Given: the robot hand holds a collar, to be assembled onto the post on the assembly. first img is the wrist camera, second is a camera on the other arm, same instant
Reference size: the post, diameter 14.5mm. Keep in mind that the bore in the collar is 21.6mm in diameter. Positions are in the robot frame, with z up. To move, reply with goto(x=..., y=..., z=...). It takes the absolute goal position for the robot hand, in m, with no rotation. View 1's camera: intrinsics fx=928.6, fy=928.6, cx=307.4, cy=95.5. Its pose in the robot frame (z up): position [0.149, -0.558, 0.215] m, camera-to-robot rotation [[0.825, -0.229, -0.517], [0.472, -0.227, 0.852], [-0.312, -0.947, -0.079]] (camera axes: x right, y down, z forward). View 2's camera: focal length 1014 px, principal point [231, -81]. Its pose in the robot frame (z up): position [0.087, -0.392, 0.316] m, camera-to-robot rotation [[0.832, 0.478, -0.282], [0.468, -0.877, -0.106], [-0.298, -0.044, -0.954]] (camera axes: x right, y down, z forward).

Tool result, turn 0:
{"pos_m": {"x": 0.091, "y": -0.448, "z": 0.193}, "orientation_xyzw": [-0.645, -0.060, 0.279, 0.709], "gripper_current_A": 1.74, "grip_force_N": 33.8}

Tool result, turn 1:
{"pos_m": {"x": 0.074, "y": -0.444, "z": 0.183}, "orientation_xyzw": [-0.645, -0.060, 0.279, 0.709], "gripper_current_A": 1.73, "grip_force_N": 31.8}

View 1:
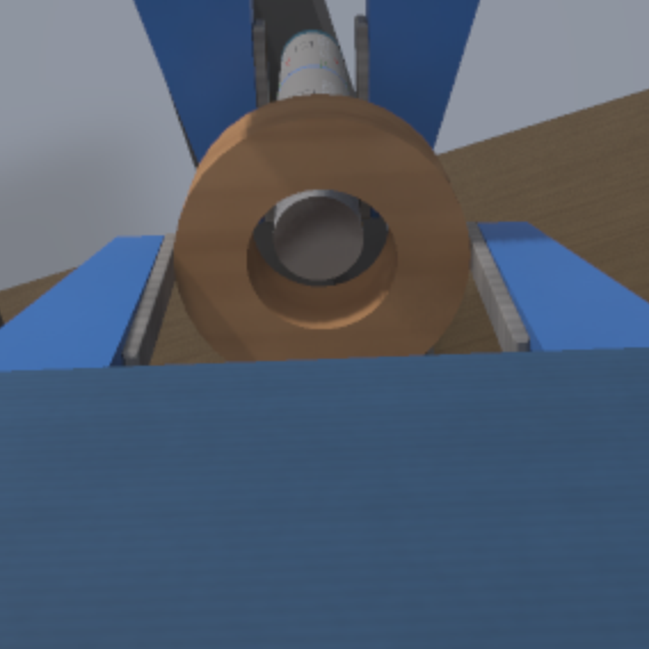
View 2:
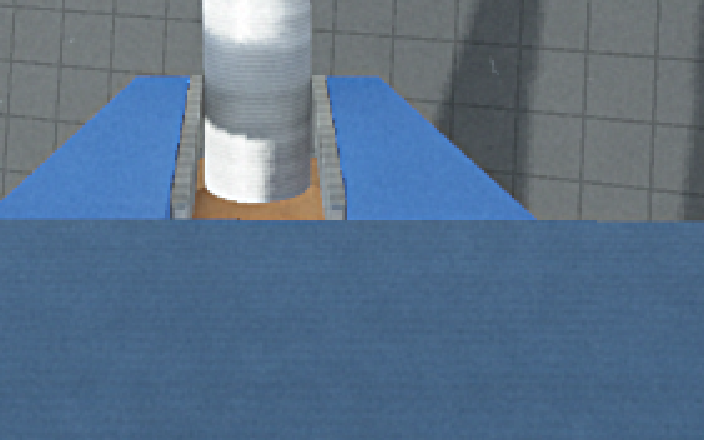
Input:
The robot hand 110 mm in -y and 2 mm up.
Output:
goto(x=0.074, y=-0.554, z=0.185)

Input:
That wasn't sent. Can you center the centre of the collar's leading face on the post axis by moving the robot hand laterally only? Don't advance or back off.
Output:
goto(x=0.073, y=-0.444, z=0.180)
